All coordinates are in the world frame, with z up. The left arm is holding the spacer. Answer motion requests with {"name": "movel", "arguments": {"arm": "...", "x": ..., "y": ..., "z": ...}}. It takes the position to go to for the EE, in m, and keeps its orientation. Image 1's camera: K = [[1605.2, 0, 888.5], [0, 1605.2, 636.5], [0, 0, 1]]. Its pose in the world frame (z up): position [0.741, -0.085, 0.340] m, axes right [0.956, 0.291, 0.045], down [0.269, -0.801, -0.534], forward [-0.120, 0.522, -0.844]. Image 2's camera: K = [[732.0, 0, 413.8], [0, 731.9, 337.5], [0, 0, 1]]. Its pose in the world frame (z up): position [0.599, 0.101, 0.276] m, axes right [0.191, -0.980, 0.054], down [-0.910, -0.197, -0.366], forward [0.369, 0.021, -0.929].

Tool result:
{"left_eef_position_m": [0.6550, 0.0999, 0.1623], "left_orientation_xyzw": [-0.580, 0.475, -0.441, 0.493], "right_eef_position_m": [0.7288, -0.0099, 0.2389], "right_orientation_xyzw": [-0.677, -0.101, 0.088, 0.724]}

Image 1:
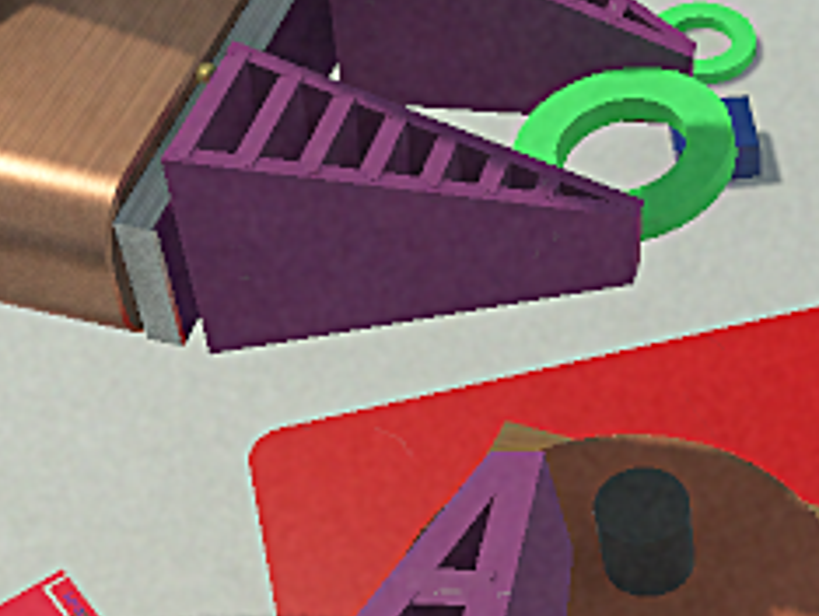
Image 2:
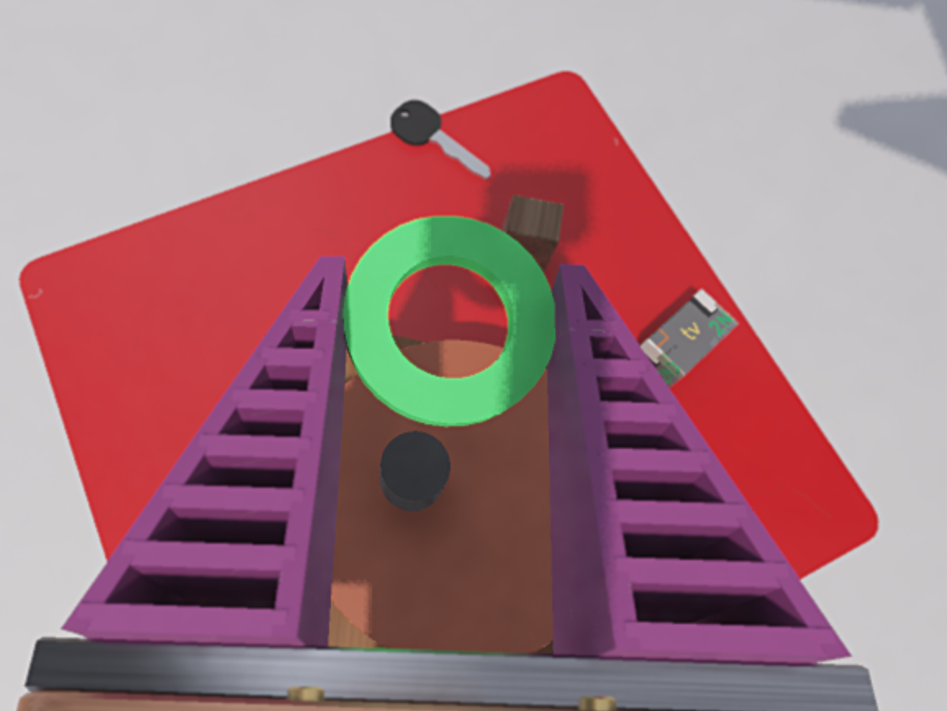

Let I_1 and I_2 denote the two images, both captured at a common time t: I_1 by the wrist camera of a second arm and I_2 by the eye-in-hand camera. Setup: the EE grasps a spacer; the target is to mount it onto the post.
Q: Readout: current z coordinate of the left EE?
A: 0.1623 m

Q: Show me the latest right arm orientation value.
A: [-0.677, -0.101, 0.088, 0.724]

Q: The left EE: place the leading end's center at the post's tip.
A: {"name": "movel", "arguments": {"arm": "left", "x": 0.6493, "y": 0.0992, "z": 0.0699}}

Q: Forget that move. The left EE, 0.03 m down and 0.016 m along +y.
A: {"name": "movel", "arguments": {"arm": "left", "x": 0.6550, "y": 0.1159, "z": 0.1323}}
